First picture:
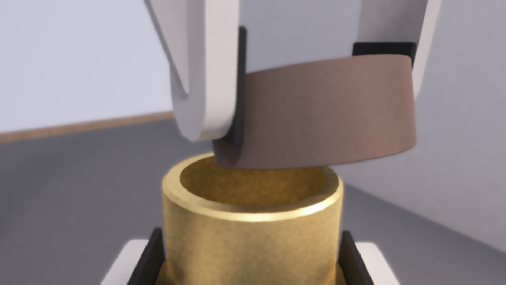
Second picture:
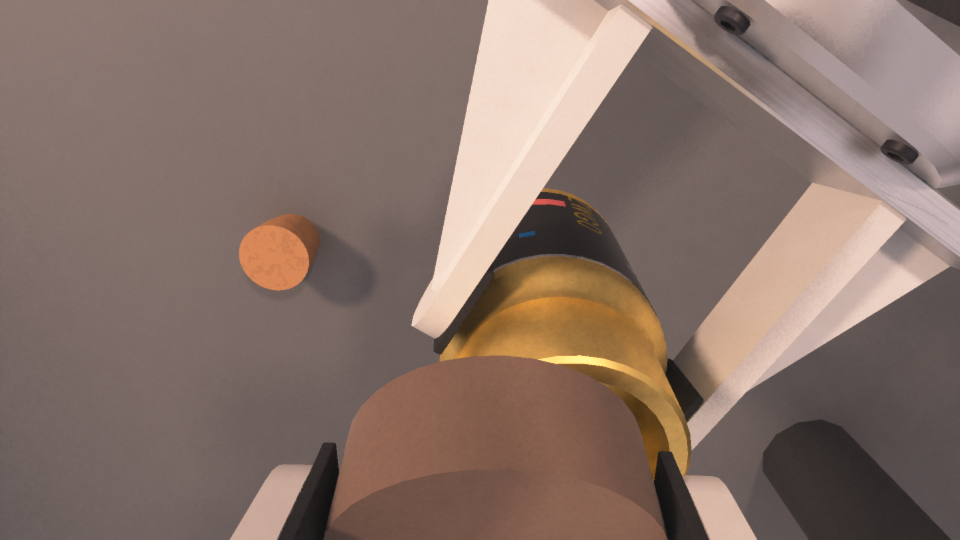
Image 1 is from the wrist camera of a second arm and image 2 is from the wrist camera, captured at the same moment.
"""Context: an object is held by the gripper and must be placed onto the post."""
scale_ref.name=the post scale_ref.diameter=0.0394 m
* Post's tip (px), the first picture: (252, 172)
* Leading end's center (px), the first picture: (309, 150)
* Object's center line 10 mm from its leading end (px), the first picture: (304, 106)
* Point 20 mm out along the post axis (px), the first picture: (254, 82)
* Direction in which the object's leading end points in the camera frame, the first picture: [0.12, 0.99, 0.08]
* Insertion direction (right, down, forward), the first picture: [-0.01, 0.97, 0.26]
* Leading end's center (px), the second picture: (493, 456)
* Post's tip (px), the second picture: (566, 463)
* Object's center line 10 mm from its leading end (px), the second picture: (494, 521)
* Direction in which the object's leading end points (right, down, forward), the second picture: [0.01, -0.60, 0.80]
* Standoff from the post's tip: 4.9 mm
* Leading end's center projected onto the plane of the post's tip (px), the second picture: (494, 433)
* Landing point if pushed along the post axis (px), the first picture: (308, 171)

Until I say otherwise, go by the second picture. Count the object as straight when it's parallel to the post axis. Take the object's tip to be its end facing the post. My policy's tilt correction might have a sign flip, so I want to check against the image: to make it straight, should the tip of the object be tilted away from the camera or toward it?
The tip should be tilted away from the camera.

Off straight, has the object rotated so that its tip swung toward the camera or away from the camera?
Toward the camera

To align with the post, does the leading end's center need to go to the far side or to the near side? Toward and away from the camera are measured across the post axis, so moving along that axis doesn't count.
Far side

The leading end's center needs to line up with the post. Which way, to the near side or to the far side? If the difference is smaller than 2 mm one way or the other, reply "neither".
Far side

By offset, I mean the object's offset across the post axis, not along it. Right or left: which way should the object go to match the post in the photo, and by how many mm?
Right, 11.0 mm

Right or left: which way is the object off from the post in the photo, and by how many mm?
Left, 11.0 mm
